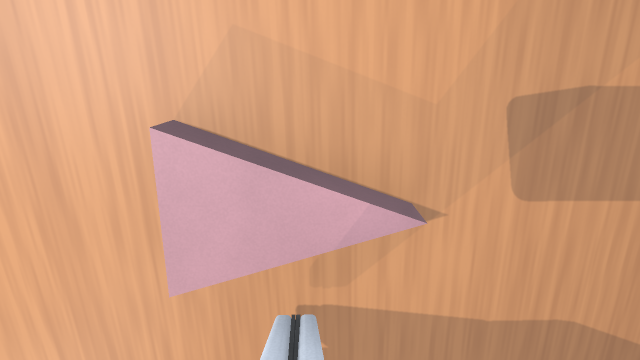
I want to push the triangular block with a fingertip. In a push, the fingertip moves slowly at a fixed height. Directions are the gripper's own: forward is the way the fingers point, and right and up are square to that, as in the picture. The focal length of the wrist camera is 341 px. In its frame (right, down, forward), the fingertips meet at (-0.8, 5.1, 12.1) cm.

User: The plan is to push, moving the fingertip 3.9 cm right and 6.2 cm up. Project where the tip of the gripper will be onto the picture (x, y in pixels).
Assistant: (421, 150)

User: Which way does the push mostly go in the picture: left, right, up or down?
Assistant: up

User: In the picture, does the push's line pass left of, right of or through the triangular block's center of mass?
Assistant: Right of it

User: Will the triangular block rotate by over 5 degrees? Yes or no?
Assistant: Yes
